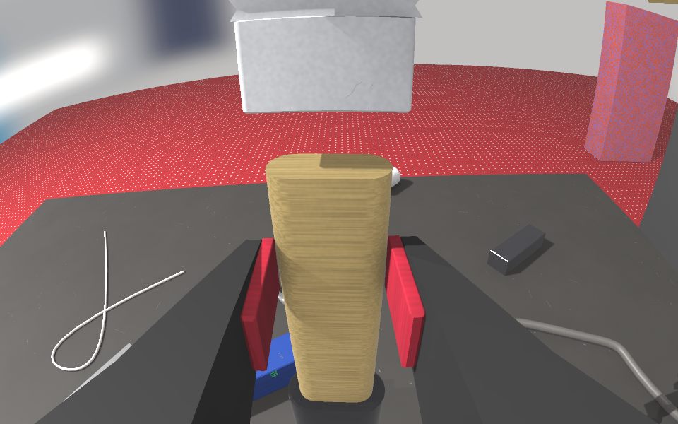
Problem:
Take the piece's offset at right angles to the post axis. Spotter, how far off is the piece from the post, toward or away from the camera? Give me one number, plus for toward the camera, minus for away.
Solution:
-5.0 mm
